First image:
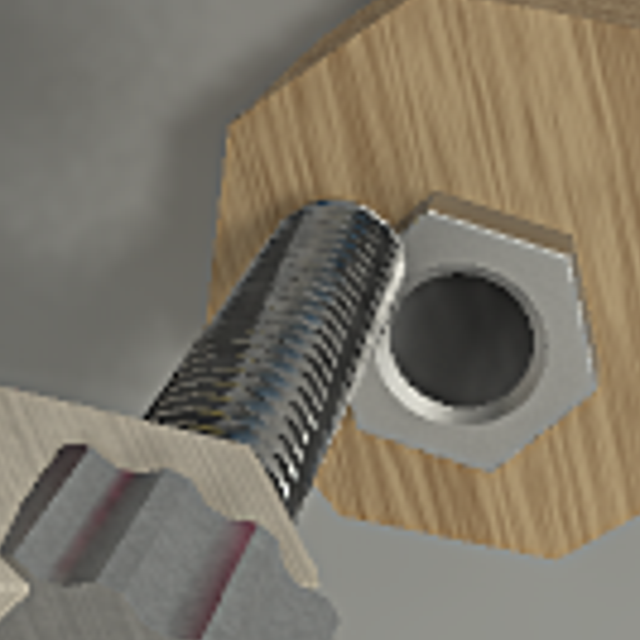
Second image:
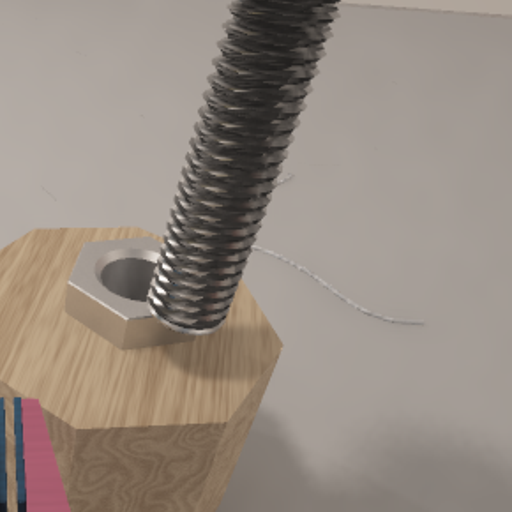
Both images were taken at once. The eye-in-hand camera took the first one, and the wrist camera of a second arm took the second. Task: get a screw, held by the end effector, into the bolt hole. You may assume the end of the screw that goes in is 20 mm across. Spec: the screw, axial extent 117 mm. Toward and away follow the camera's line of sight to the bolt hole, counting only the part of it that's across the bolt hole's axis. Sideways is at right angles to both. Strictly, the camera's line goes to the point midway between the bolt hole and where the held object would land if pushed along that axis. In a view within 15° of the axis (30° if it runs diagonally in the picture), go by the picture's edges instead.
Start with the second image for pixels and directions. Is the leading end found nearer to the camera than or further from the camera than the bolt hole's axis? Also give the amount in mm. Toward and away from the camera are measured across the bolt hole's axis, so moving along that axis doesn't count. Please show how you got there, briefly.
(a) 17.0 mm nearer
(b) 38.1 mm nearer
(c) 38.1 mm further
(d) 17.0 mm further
The second image: leading end at [184, 311], bolt hole at [139, 273]
The first image: leading end at [338, 261], bolt hole at [459, 346]
Let g be the gap along the axis, d the offset away from the second image's camera, and s the offset to the right in the second image
s ≈ 13.4 mm
In the second image it looks -7.3 mm out along the axis: 0.82 g + 0.57 d - 0.03 s = -7.3
In the first image it looks -6.9 mm out along the axis: 0.38 g + 0.82 d + 0.43 s = -6.9
Solving: g = 3.4 mm, d = -17.0 mm
=> a
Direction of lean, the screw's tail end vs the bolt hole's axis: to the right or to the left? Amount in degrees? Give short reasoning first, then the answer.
Leading end at [184, 311]
50 mm back along its center line: [247, 117]
If it were straight, that would be at [234, 118]
The difference has a component of 12.9 px to the right
At about 5.19 px/mm, that's 12.9 / 5.19 = 2.5 mm
Its tail end leans asin(2.5 / 50) = 3° that way, so its leading end points to the left
=> 3° right
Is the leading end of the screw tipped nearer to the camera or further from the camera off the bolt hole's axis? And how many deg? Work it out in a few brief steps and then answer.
If it were straight, the screw would be seen about 53° from end-on
It's seen about 56° from end-on
Its tail end leans 56 - 53 = 3° further from the camera, so its leading end points nearer to the camera
=> 3° nearer
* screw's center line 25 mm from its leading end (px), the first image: [297, 332]
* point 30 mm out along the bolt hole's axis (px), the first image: [435, 432]
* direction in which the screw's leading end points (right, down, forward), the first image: [0.19, -0.50, 0.84]
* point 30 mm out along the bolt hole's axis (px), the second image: [158, 175]
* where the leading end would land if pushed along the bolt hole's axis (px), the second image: [182, 321]
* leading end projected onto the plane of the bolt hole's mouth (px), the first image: [342, 254]
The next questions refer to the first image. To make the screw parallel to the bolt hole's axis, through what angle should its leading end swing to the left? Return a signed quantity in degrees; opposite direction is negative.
1
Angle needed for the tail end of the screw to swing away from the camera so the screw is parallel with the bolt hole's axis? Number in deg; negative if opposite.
-4
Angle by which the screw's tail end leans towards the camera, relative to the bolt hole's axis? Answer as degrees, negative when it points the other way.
-4
